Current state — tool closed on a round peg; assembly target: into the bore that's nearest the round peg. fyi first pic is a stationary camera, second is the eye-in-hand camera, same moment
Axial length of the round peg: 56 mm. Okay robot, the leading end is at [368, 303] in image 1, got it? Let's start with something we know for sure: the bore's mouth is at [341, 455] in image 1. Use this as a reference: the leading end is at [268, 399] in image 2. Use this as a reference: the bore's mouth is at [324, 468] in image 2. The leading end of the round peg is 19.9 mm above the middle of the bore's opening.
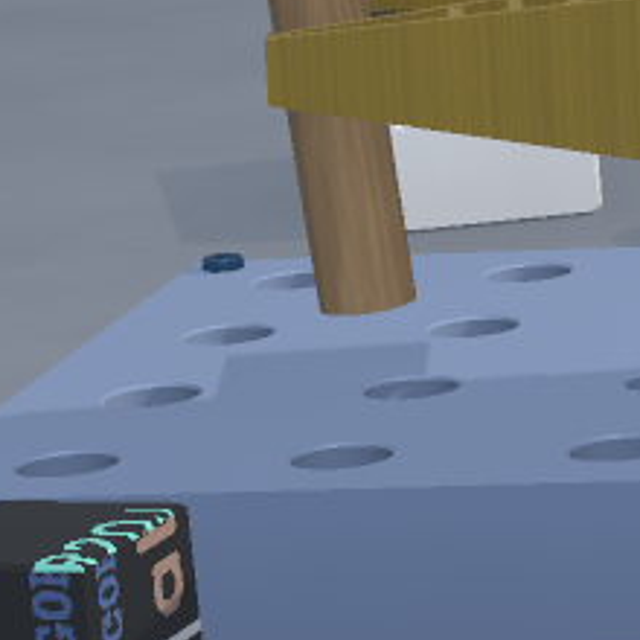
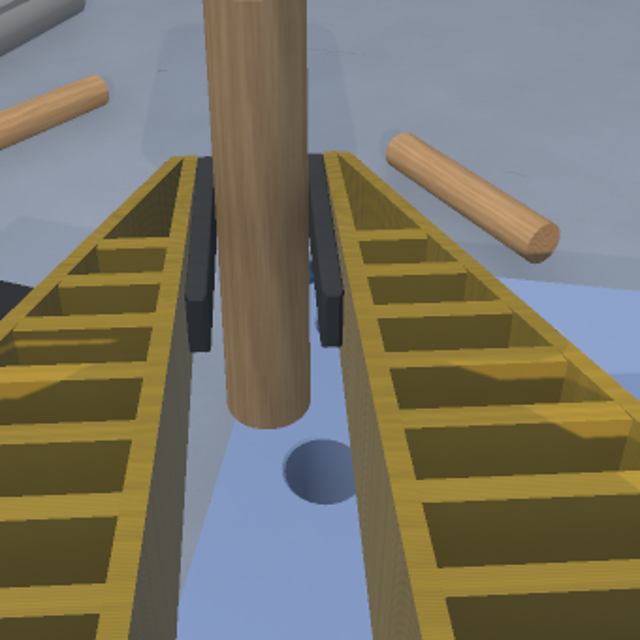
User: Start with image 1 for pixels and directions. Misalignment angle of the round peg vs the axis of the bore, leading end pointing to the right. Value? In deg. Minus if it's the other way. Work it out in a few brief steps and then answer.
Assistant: Leading end at [368, 303]
30 mm back along its center line: [326, 50]
If it were straight, that would be at [342, 48]
The difference has a component of 16.2 px to the left
At about 8.86 px/mm, that's 16.2 / 8.86 = 1.8 mm
Its upper end leans asin(1.8 / 30) = 3° that way, so its leading end points to the right
Answer: 3
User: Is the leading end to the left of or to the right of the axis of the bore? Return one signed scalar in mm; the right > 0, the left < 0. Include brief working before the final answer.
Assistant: Leading end at [368, 303], bore at [341, 455]
Gap along the axis ≈ 19.9 mm
Pushed straight in, it lands at [384, 468]
Its miss has a component of 41.8 px to the right
Scale that way ≈ 8.58 px/mm
Offset = 41.8 / 8.58 = 4.9 mm
Answer: 4.9
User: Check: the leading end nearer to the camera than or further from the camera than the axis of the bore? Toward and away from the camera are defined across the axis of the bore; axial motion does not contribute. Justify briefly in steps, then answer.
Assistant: Image 1: leading end at [368, 303], bore at [341, 455]
Image 2: leading end at [268, 399], bore at [324, 468]
Let g be the gap along the axis, d the offset away from image 1's camera, and s the offset to the right in image 1
s ≈ 4.9 mm
In image 1 it looks 17.3 mm out along the axis: 0.97 g + 0.24 d = 17.3
In image 2 it looks -7.6 mm across the axis (right is positive): 0.99 d + 0.15 s = -7.6
Solving: g = 19.9 mm, d = -8.4 mm
Answer: nearer
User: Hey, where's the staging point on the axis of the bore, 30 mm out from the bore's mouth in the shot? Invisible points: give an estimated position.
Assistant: [316, 209]
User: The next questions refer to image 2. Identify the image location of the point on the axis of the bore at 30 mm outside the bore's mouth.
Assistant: [326, 311]
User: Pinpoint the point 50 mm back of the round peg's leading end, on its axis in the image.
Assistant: [256, 43]
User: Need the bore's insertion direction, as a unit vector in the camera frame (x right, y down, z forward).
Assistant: [0.01, 0.89, 0.45]
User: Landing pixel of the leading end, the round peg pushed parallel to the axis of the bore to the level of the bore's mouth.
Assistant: [271, 501]
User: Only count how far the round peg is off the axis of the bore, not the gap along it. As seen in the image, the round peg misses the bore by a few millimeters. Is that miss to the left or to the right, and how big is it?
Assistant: To the left, 7.8 mm
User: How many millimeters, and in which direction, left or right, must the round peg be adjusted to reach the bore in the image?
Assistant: 7.8 mm, right
